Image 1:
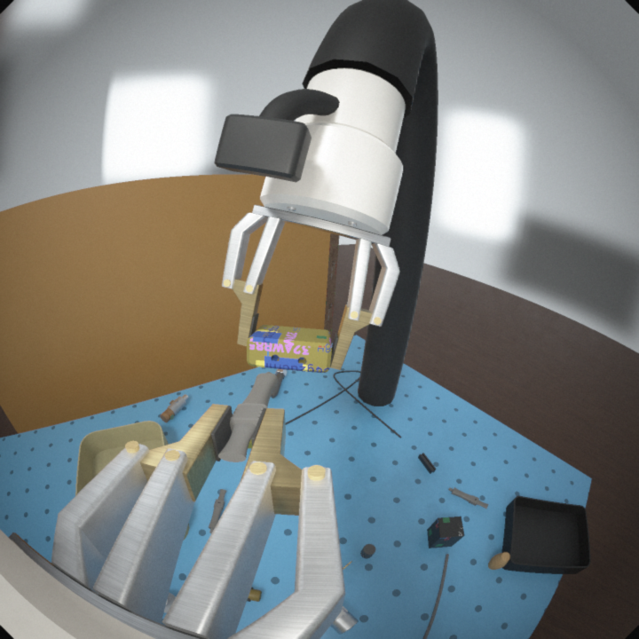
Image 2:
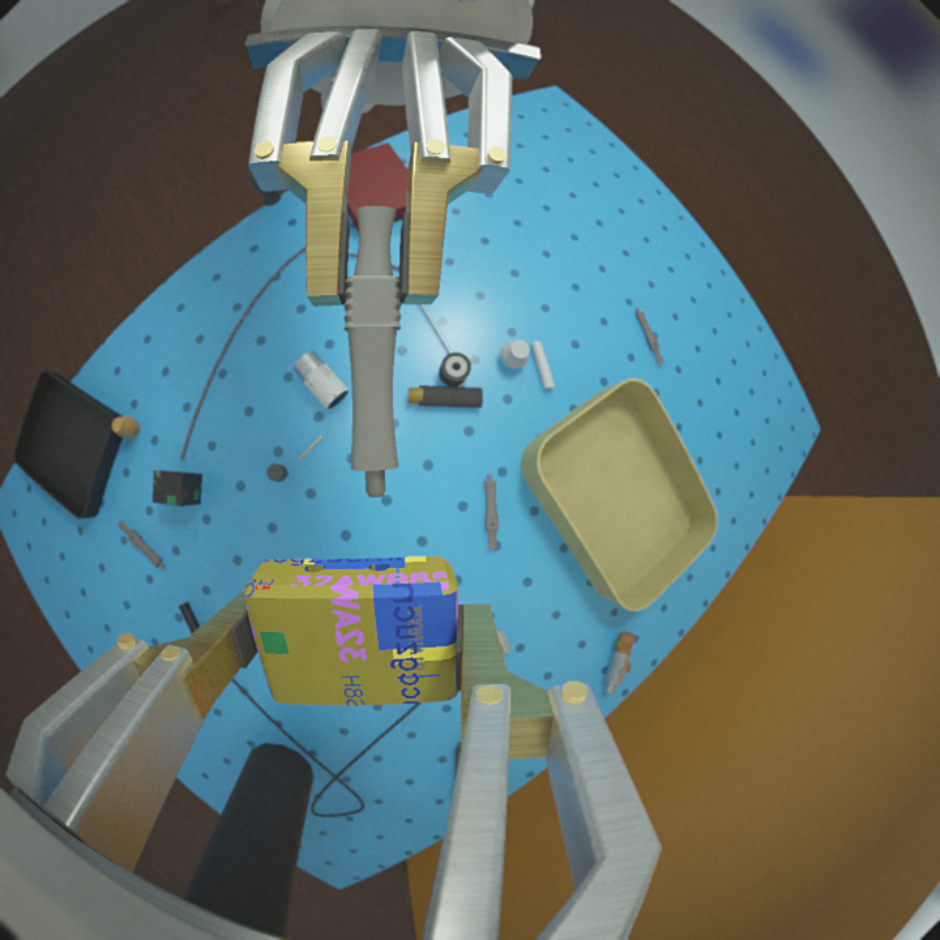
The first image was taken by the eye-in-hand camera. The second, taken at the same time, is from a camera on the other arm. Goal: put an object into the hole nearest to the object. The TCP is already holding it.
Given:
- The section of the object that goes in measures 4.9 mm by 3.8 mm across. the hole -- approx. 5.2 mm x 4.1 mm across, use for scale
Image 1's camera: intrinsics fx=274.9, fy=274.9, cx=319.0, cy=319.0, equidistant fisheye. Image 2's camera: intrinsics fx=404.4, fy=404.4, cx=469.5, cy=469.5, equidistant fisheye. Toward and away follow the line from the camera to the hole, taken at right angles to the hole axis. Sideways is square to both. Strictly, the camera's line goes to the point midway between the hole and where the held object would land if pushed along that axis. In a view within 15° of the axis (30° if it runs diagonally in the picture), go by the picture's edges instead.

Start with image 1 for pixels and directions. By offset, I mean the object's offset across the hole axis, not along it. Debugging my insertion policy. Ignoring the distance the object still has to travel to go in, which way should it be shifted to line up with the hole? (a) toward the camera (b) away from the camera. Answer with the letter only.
a

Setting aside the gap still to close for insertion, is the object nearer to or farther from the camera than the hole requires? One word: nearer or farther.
farther

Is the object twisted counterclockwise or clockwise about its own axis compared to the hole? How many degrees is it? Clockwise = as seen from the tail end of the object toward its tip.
7° counterclockwise

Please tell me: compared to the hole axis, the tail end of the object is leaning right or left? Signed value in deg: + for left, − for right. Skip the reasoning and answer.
0

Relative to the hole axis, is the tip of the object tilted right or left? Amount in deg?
0°

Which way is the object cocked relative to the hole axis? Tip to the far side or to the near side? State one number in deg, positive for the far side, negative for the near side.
0
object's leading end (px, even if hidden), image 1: (269, 375)
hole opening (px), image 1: (275, 358)
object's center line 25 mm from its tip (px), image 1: (259, 395)
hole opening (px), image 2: (379, 566)
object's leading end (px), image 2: (376, 495)
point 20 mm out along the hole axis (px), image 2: (374, 488)
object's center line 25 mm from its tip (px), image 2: (372, 391)
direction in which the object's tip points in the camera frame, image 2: [0.00, 0.98, 0.21]
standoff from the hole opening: 17.3 mm
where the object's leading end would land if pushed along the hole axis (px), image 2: (379, 560)
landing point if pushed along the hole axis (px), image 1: (274, 364)

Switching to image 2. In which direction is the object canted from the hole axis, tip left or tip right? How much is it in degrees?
0°
